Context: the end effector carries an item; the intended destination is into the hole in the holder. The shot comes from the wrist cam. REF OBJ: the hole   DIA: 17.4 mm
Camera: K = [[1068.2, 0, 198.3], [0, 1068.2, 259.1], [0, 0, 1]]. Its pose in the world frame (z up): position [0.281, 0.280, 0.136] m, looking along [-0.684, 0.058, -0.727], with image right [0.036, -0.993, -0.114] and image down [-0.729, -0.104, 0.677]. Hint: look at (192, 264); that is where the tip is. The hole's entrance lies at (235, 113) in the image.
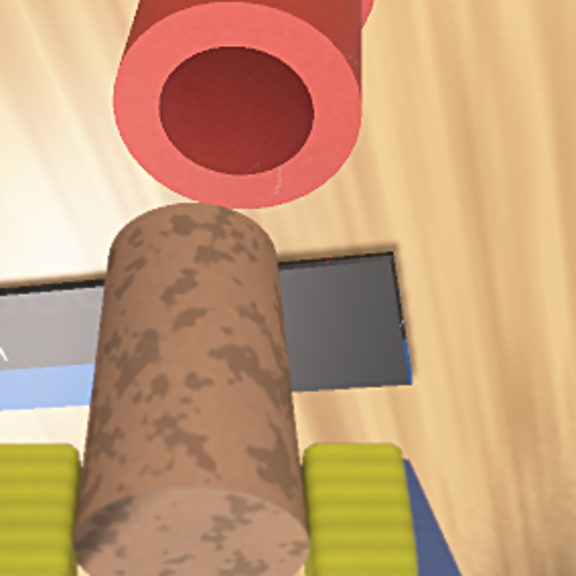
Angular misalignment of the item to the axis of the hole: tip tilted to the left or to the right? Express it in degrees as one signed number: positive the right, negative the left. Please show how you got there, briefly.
Tip at (192, 264)
20 mm back along its center line: (191, 442)
If it were straight, that would be at (163, 432)
The difference has a component of 29.5 px to the right
At about 12.32 px/mm, that's 29.5 / 12.32 = 2.4 mm
Its tail end leans asin(2.4 / 20) = 7° that way, so its tip points to the left
So: -7
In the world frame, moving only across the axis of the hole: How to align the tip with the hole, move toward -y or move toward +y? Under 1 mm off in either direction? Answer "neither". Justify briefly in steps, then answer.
Move to the right ≈ 1.9 mm, along [-0.08, -1.00, 0.00]
Move further from the camera ≈ 0.0 mm, along [-1.00, 0.08, 0.00]
y: 1.9 × -1.0 + 0.0 × 0.08 = -1.9 mm
So: -y
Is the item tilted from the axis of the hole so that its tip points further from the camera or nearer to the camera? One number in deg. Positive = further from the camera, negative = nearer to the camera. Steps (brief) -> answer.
Tip at (192, 264)
20 mm back along its center line: (191, 442)
If it were straight, that would be at (163, 432)
The difference has a component of 7.5 px further from the camera
At about 7.54 px/mm, that's 7.5 / 7.54 = 1.0 mm
Its tail end leans asin(1.0 / 20) = 3° that way, so its tip points nearer to the camera
So: -3
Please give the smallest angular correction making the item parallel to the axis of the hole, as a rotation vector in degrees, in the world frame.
[-7, 3, 0]
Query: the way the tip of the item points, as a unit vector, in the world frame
[0.06, 0.12, -0.99]
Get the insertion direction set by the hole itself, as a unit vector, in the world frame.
[0.00, 0.00, -1.00]
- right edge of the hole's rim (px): (312, 126)
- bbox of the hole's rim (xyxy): [159, 46, 313, 175]
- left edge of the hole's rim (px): (159, 101)
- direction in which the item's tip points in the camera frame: [0.00, -0.73, 0.69]
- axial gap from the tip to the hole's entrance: 25.0 mm
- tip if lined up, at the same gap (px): (212, 266)
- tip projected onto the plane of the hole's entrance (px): (218, 111)
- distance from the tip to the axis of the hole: 1.9 mm
